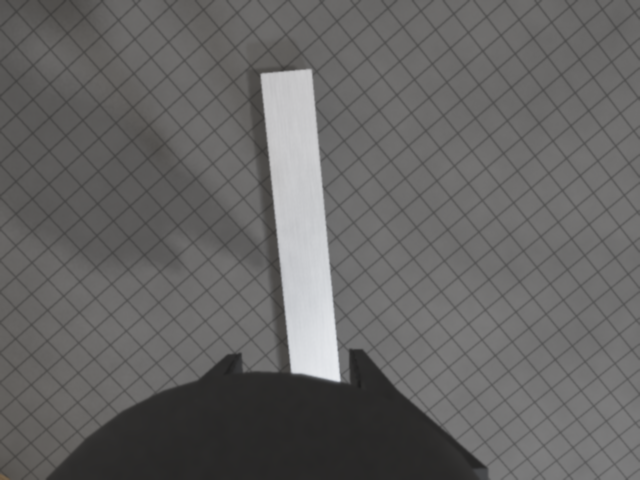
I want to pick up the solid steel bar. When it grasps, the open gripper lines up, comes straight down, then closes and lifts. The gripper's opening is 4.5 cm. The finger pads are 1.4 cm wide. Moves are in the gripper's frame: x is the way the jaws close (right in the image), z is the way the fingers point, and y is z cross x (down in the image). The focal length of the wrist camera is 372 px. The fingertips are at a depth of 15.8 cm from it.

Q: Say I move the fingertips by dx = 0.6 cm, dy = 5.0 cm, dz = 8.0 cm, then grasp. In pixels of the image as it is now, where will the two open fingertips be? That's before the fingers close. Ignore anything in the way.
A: [279, 389] and [348, 386]

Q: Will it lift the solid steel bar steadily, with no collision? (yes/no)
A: no

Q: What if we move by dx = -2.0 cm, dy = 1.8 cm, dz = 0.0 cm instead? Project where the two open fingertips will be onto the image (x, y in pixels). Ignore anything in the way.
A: [198, 411] and [304, 407]

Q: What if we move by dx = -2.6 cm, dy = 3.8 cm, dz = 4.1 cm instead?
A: [213, 404] and [296, 401]
